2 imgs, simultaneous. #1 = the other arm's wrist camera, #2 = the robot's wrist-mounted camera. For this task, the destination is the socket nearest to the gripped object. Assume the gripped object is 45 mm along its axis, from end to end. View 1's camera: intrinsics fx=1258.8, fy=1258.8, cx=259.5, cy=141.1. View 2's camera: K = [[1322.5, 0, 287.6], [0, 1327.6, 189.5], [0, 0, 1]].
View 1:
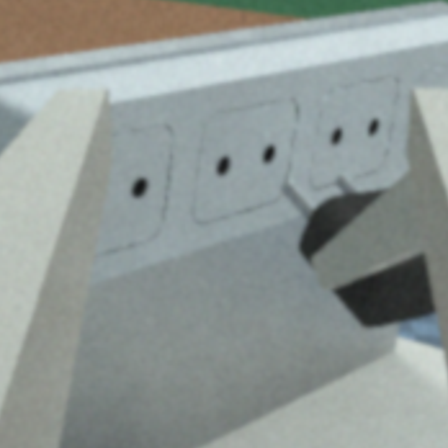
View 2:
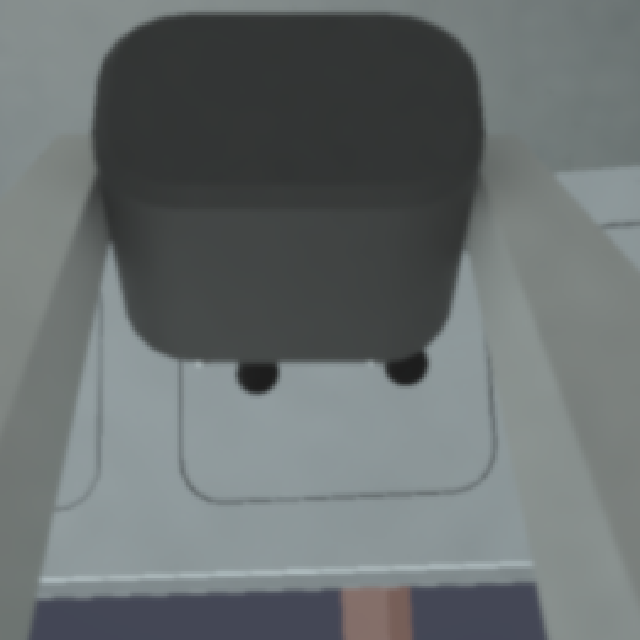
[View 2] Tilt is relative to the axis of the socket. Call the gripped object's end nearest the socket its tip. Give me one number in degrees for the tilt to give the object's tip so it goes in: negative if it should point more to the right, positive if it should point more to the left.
-10.4°
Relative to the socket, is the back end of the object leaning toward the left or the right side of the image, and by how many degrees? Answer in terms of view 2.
Toward the right side, 10.4 degrees
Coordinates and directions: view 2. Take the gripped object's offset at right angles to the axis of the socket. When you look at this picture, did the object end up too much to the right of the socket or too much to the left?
left
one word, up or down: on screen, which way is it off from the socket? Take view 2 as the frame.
down
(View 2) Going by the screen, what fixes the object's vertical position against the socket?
Bring it higher
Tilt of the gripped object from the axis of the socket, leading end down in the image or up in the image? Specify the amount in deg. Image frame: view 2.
Down, 17.5 deg
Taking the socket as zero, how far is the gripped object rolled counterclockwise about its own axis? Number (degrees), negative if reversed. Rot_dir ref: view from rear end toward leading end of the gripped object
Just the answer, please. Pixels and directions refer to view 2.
0.0
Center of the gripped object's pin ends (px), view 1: [314, 181]
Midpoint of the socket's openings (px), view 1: [246, 160]
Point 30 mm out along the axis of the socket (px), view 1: [332, 196]
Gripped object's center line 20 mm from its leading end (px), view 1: [358, 229]
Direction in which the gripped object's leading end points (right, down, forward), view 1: [-0.54, -0.60, 0.60]
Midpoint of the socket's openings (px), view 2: [331, 368]
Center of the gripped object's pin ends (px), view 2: [288, 349]
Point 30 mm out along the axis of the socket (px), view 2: [285, 322]
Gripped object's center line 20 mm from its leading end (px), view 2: [288, 253]
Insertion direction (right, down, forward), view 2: [0.19, 0.29, 0.94]
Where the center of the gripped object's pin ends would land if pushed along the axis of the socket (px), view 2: [322, 380]
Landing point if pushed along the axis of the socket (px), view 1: [250, 154]
